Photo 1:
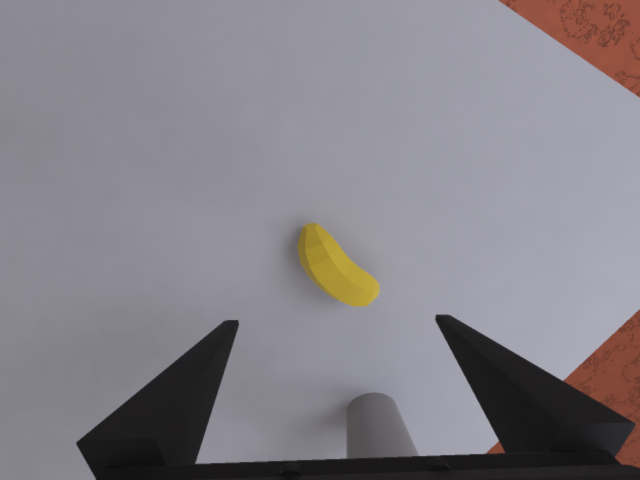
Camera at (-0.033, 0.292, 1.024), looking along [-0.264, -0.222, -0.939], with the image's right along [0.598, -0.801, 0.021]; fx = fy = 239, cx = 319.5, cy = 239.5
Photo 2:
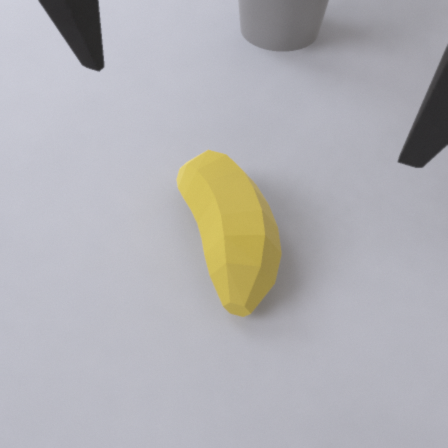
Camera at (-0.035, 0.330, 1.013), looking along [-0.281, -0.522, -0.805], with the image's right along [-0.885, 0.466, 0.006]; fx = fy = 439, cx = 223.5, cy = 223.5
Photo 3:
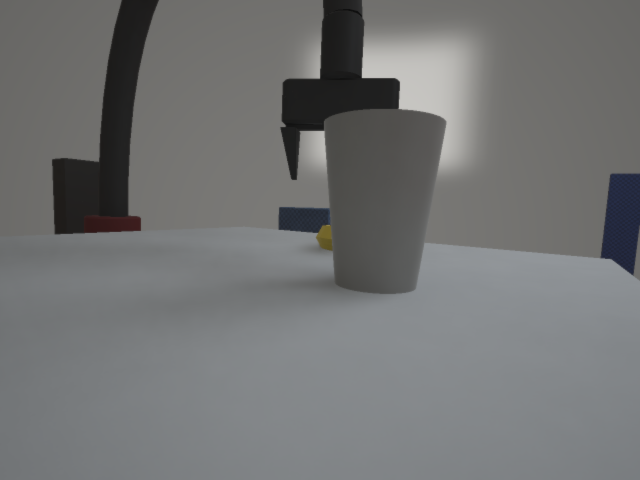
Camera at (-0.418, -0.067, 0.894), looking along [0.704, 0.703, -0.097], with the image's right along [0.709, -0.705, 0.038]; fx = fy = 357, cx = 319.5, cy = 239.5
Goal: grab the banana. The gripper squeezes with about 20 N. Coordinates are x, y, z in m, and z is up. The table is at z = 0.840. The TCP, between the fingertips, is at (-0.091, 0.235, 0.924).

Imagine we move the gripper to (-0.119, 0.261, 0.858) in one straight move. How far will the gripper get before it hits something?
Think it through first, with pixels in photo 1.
Path of the gripper's tip: (337, 319) to (281, 272)
Height above the table: 0.084 m to 0.018 m
After 0.069 m, a finger hits the banana at (352, 275).
Answer: About 0.069 m

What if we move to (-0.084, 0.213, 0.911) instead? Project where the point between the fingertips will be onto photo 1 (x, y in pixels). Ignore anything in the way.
(371, 315)

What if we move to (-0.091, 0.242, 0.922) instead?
(326, 310)
